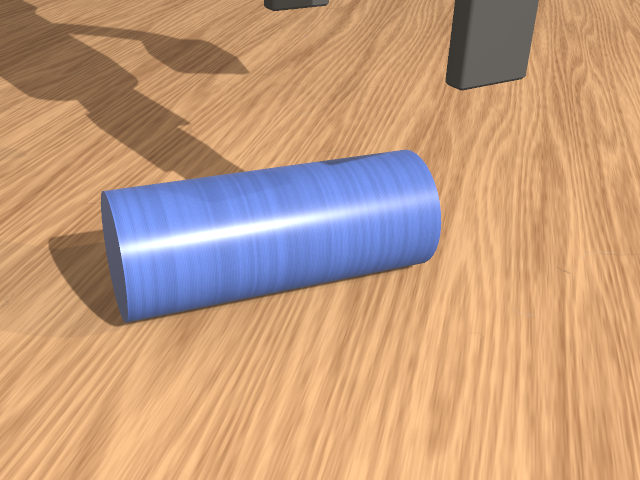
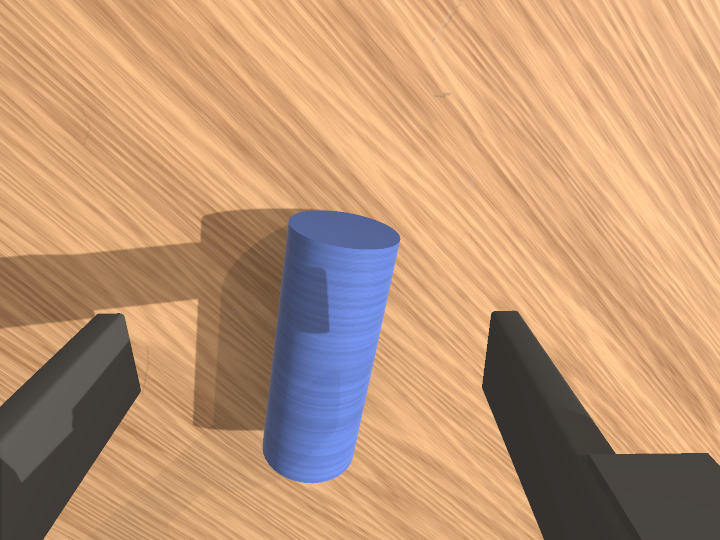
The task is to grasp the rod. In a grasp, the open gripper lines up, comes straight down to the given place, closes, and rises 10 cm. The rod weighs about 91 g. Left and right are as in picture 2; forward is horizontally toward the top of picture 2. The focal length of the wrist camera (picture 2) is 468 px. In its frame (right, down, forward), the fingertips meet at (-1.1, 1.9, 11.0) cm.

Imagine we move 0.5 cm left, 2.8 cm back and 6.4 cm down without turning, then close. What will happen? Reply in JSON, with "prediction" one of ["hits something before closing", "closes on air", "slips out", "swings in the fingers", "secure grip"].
{"prediction": "secure grip"}

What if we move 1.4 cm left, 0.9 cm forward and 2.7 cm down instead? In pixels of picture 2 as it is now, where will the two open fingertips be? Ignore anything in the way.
(120, 270) and (415, 268)

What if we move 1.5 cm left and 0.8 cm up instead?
(50, 372) and (427, 369)
